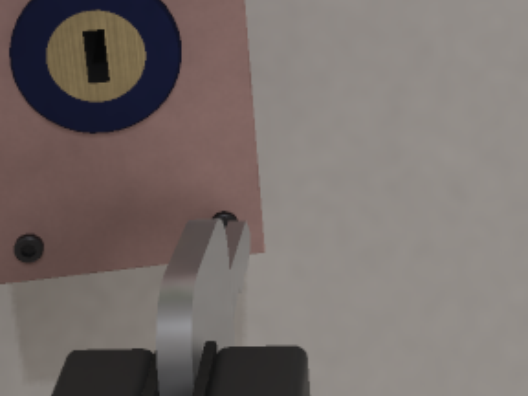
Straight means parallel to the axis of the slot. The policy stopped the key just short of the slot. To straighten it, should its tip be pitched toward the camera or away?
Its tip should be pitched toward the camera.
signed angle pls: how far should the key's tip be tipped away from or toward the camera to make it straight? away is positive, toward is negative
-7°
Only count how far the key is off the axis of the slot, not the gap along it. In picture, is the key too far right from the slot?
Yes
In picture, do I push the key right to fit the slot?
No
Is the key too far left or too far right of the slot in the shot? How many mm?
Right, 19 mm
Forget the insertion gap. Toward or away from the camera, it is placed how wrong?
Too far away from the camera
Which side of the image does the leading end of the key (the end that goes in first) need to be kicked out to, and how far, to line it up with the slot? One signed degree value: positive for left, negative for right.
10°
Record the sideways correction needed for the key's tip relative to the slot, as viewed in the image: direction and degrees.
Left, 10°
